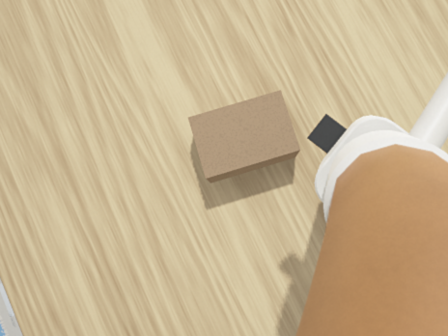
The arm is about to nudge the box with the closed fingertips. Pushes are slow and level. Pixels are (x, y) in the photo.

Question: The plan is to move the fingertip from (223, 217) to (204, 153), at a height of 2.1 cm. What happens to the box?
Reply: It slides, and turns clockwise by about 30° (seen from above).

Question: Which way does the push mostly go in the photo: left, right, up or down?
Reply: up
